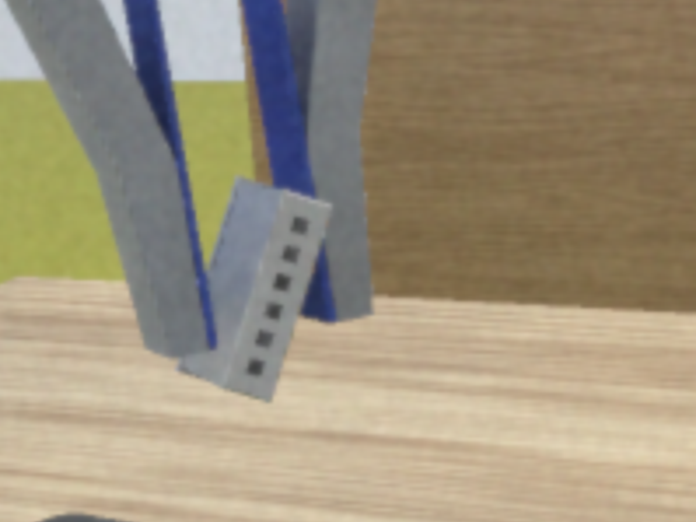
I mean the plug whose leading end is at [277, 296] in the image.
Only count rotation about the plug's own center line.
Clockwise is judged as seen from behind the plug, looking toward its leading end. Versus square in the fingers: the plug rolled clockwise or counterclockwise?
Counterclockwise

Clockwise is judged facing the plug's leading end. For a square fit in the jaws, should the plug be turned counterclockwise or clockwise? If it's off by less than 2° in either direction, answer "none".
Counterclockwise

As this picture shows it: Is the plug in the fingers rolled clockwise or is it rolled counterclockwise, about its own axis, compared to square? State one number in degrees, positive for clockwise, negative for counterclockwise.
28.0

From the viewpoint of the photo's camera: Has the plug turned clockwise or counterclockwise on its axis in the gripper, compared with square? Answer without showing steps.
Clockwise

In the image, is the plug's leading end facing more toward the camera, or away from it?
Toward
